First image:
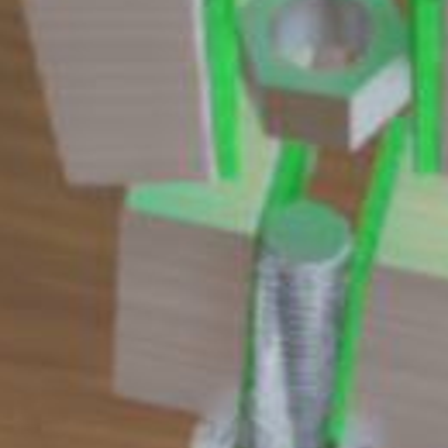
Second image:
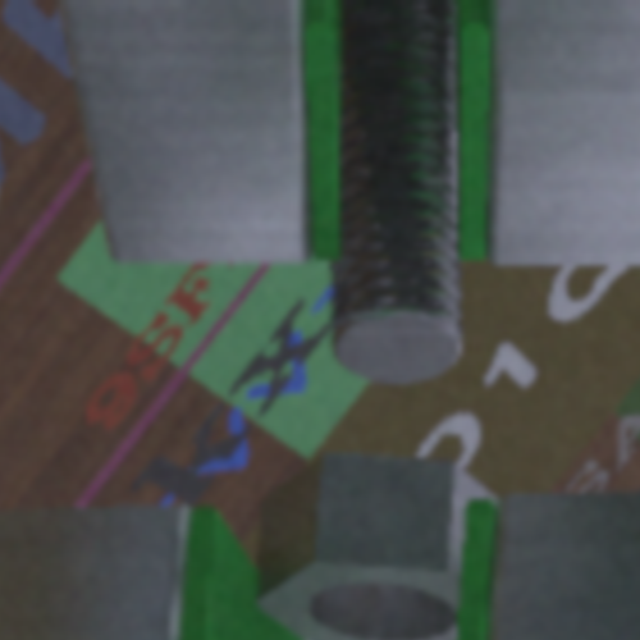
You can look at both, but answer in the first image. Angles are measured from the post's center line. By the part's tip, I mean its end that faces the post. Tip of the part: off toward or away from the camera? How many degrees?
Away, 5.2°

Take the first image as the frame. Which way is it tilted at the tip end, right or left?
right

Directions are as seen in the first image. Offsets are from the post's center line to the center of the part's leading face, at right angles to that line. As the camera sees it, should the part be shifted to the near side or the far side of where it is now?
the near side
